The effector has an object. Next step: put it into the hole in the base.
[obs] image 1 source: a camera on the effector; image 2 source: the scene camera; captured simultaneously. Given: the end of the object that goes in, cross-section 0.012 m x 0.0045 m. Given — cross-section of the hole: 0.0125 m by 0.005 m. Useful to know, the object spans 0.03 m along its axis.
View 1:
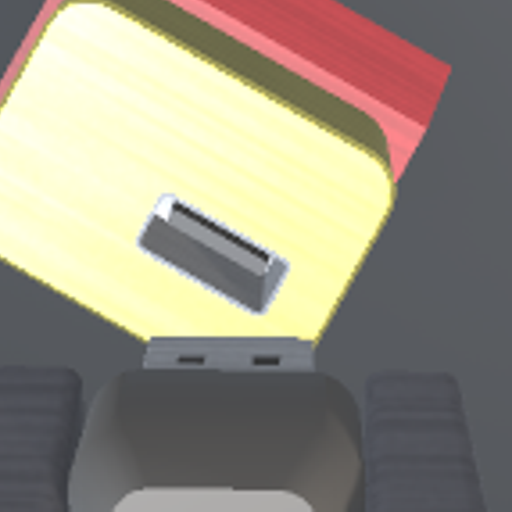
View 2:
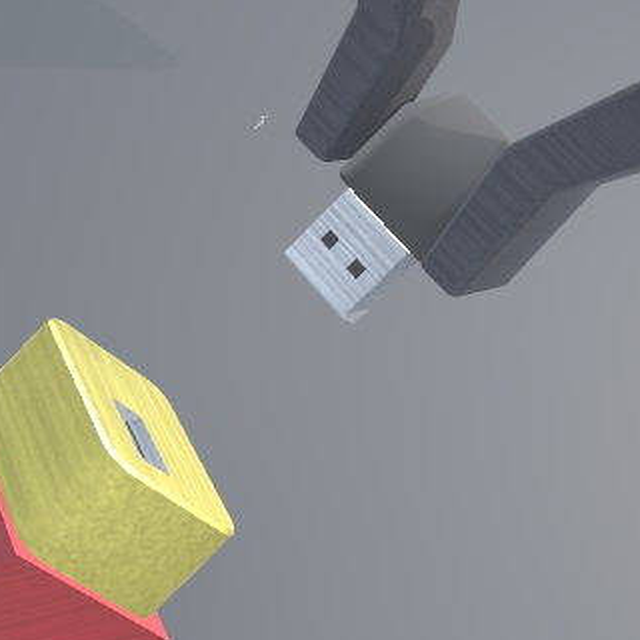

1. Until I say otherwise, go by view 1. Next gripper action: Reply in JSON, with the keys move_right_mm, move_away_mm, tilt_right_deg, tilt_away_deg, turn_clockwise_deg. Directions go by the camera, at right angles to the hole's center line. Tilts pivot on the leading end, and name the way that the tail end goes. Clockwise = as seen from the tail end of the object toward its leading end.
{"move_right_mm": -2.8, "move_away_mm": 0.5, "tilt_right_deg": 0, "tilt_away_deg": 1, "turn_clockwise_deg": 29}
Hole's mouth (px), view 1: (212, 254)
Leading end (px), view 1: (231, 366)
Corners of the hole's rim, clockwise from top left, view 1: (165, 194), (288, 265), (260, 314), (137, 244)
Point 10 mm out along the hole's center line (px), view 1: (206, 287)
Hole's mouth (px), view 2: (140, 436)
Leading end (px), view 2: (316, 289)
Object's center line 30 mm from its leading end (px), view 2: (488, 120)
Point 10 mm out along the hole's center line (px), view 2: (194, 383)
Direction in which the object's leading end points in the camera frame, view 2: [-0.70, 0.70, 0.13]
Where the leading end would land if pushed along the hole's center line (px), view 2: (154, 453)
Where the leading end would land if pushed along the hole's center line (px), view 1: (245, 253)
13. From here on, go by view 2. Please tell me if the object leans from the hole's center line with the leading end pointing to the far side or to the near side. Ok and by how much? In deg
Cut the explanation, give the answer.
Near side, 0.4°
